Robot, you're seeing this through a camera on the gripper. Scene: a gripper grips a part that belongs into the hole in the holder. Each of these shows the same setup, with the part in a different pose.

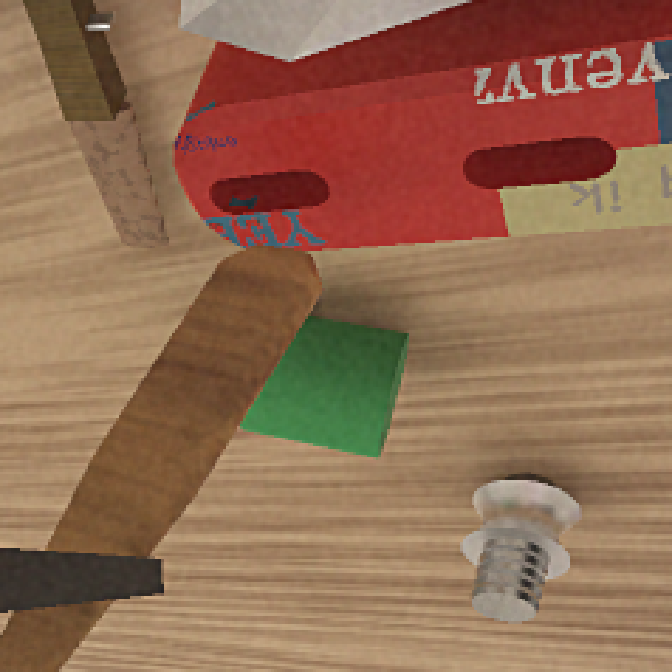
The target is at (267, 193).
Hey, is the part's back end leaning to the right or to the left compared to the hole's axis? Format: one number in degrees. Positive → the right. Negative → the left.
-12
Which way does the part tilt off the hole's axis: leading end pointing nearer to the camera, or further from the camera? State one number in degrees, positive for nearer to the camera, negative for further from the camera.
6
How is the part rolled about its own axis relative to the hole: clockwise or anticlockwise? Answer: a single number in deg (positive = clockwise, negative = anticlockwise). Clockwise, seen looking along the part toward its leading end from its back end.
1
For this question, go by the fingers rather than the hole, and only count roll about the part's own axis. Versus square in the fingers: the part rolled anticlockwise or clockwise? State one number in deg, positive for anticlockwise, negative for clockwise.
-12
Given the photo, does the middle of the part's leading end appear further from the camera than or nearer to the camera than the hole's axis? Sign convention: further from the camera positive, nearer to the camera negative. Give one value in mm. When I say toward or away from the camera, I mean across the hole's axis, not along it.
0.4
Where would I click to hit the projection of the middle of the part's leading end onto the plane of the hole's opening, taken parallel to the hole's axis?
(300, 206)

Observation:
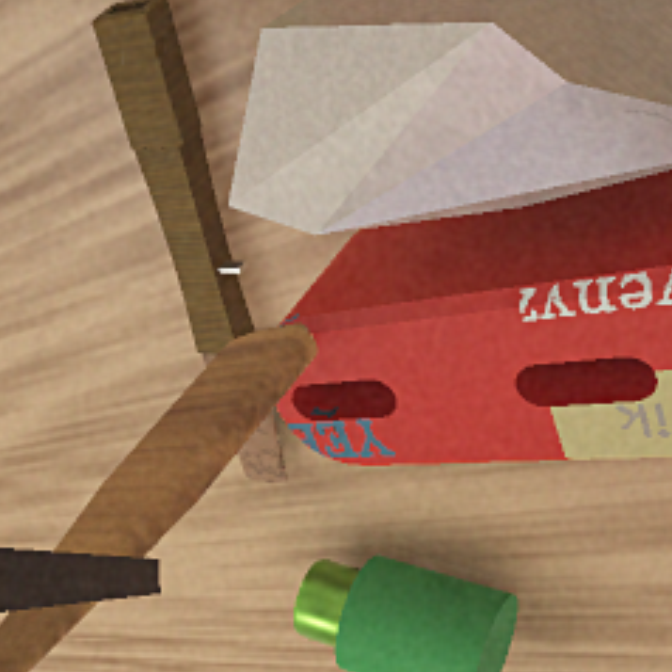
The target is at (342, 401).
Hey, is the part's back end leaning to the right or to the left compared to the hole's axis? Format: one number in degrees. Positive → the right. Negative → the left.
-1
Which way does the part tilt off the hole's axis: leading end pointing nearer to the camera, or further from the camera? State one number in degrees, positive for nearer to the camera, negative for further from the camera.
0
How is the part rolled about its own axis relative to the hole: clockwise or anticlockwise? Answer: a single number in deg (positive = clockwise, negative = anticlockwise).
-2
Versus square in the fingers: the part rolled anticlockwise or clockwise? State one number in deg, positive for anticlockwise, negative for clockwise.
2
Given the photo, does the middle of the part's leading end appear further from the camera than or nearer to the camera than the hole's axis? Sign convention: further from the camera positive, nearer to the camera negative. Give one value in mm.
-3.6
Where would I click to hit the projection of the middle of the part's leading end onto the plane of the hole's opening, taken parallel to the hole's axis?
(282, 334)

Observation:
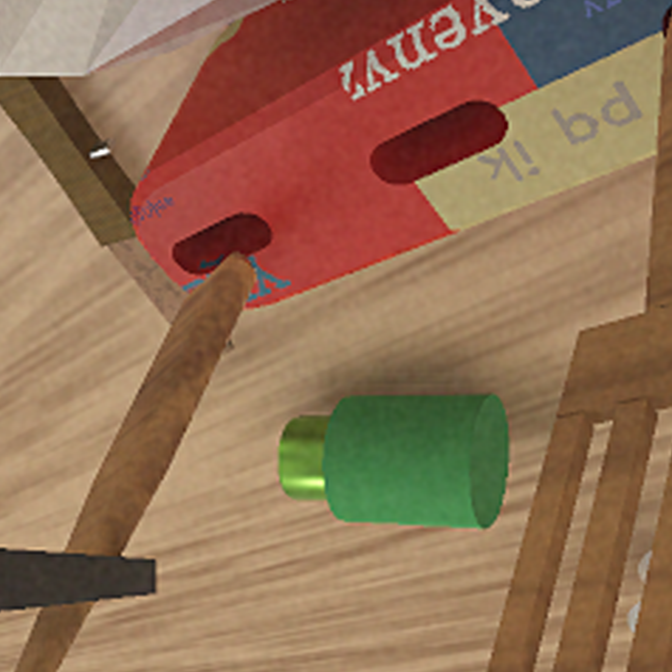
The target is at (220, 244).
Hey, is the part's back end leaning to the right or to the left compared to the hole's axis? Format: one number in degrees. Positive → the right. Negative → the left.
-1
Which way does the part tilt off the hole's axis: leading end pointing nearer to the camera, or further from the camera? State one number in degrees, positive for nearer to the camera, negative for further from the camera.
1
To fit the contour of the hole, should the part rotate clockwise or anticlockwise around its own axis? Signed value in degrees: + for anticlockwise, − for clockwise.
-16
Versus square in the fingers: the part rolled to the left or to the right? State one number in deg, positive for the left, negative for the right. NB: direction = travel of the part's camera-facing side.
27
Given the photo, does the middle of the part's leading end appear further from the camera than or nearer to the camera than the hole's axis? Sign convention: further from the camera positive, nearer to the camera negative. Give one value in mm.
2.1
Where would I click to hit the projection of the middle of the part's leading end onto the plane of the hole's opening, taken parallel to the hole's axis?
(232, 261)

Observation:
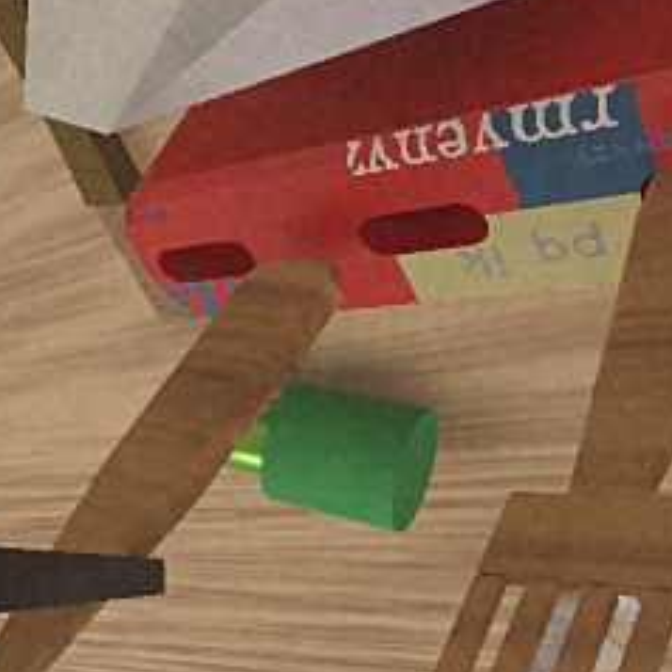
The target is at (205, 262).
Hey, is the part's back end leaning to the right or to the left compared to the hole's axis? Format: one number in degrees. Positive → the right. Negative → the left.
-6
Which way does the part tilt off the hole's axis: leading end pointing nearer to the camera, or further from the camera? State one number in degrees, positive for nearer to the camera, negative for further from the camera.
8
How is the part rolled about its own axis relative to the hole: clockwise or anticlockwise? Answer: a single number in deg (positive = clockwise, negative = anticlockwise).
4
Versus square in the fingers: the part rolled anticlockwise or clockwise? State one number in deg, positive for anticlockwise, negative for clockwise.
-4
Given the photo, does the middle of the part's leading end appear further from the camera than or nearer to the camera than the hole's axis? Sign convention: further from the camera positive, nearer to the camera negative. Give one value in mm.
-16.3
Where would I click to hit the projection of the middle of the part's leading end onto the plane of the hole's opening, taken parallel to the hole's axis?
(320, 246)
